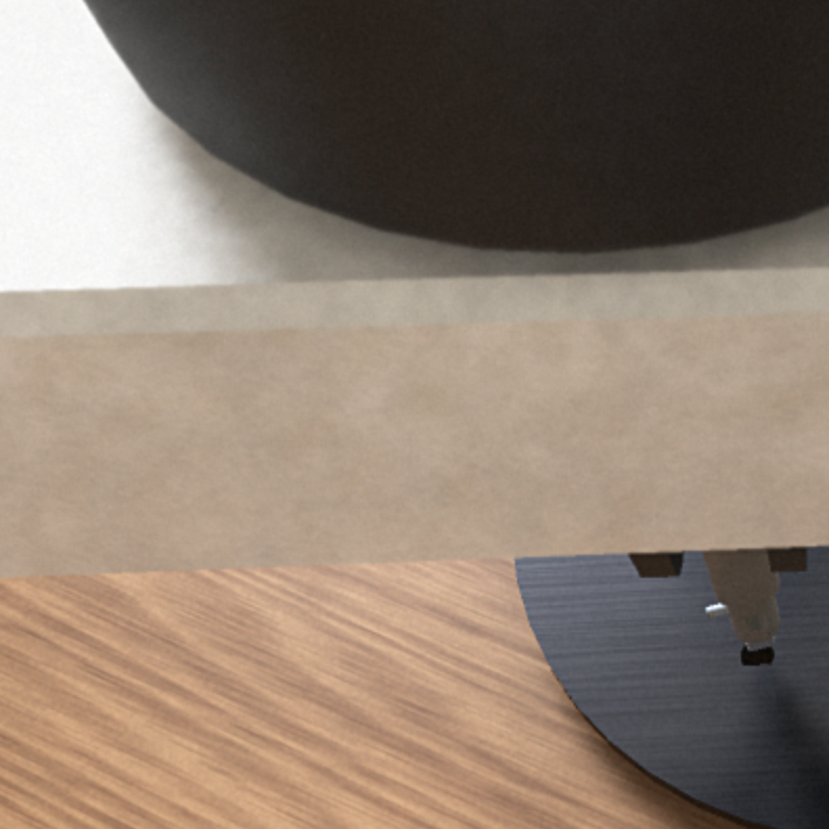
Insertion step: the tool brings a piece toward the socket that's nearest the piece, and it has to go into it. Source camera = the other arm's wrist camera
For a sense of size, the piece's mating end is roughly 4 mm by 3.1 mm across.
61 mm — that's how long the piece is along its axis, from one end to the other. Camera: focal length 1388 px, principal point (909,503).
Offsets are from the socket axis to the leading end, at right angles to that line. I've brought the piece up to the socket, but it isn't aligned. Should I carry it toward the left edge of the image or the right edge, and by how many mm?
The left edge, 0.8 mm

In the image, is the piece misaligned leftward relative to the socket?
No

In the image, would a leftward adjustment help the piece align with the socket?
Yes

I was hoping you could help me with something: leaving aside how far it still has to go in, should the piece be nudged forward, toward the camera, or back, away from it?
back

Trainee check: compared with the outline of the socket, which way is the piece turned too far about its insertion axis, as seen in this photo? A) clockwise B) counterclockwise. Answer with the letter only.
B

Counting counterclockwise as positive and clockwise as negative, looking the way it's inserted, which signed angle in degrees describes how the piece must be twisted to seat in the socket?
-11.0°

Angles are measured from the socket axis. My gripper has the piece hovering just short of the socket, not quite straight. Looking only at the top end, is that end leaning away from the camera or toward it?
Toward the camera.
